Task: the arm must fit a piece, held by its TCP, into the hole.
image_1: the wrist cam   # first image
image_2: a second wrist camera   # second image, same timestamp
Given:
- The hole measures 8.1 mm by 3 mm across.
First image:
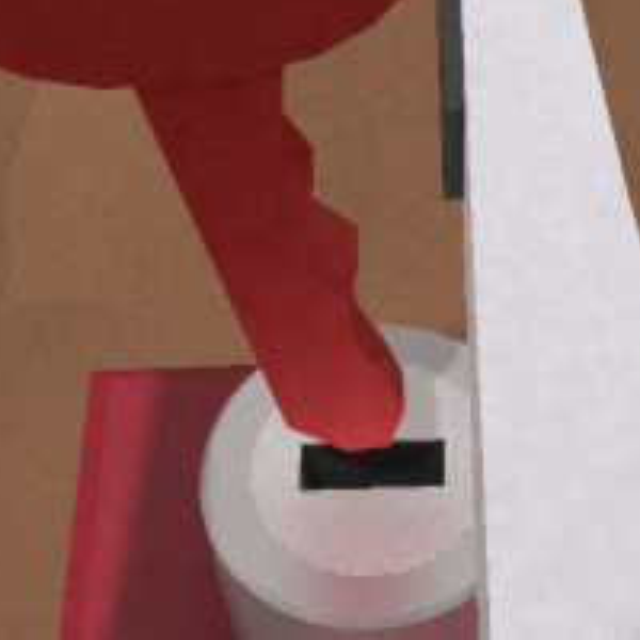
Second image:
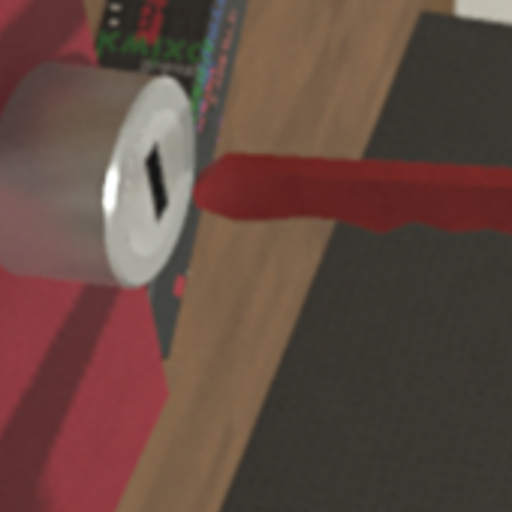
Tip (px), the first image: (368, 428)
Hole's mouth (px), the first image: (372, 465)
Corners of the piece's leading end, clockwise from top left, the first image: (347, 410), (388, 405), (389, 445), (348, 450)
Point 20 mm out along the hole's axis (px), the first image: (334, 249)
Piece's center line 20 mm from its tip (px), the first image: (280, 216)
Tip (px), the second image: (198, 189)
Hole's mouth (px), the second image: (156, 182)
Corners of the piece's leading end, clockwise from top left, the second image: (200, 171), (207, 188), (197, 207), (190, 189)
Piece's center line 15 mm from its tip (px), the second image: (362, 198)
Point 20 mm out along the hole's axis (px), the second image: (378, 210)
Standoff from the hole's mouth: 3.8 mm
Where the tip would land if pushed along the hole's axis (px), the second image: (156, 184)
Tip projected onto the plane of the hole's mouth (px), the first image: (374, 465)

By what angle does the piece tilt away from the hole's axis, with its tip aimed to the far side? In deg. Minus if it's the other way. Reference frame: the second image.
6

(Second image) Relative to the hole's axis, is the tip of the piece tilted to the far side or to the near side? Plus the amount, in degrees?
6° to the far side

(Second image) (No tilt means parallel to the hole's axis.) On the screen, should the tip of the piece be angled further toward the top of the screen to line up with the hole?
Yes

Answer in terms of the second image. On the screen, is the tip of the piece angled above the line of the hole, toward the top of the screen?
No

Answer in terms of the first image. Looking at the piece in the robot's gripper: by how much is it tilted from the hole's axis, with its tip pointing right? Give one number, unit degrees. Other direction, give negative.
7
